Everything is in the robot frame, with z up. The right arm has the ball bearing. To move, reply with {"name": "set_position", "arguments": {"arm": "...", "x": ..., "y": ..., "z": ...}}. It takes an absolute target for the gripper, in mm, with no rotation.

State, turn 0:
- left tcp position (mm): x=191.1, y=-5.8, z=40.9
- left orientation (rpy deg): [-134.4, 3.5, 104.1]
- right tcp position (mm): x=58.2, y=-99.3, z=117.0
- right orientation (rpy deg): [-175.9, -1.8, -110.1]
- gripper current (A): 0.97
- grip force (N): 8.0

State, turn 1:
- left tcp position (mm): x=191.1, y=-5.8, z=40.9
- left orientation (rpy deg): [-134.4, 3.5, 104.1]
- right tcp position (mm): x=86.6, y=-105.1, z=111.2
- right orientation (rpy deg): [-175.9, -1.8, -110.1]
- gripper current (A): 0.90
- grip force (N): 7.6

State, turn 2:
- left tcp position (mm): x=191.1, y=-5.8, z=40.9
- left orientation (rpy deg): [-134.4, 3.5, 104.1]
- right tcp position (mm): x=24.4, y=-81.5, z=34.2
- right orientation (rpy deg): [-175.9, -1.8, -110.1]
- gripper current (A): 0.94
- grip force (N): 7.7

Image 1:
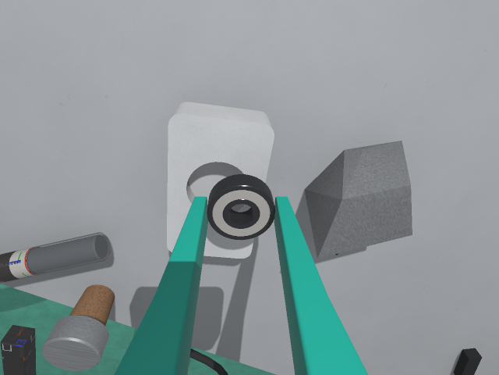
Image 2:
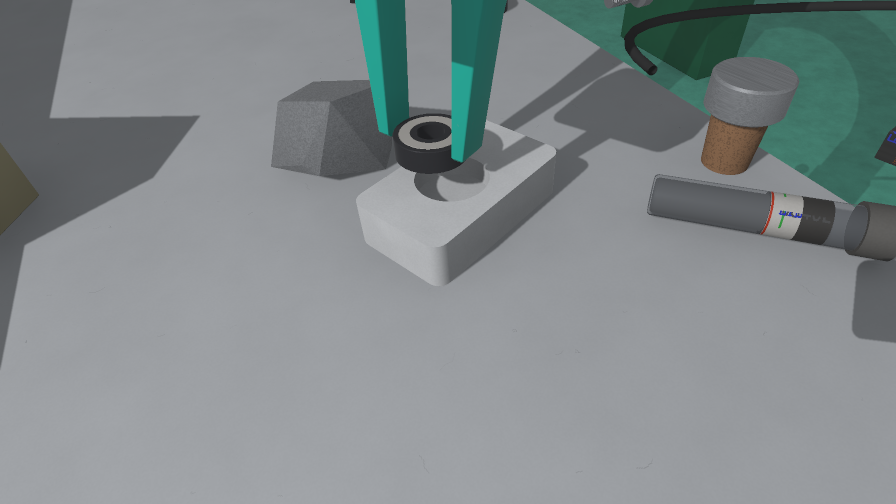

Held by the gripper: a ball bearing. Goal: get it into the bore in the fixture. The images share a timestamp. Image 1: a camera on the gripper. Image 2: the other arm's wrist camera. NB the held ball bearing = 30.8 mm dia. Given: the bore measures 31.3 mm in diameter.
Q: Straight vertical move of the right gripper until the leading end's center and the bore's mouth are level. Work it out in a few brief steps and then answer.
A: Now at x=24.4, y=-81.5, z=34.2
Move by x=0.0, y=0.0, z=-7.3
x: 24.4 + 0.0 = 24.4
y: -81.5 + 0.0 = -81.5
z: 34.2 - 7.3 = 26.9
So: {"name": "set_position", "arguments": {"arm": "right", "x": 24.4, "y": -81.5, "z": 26.9}}

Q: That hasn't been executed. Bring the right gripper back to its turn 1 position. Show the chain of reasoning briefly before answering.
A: Now at x=24.4, y=-81.5, z=34.2
Move by x=62.2, y=-23.6, z=77.0
x: 24.4 + 62.2 = 86.6
y: -81.5 - 23.6 = -105.1
z: 34.2 + 77.0 = 111.2
So: {"name": "set_position", "arguments": {"arm": "right", "x": 86.6, "y": -105.1, "z": 111.2}}
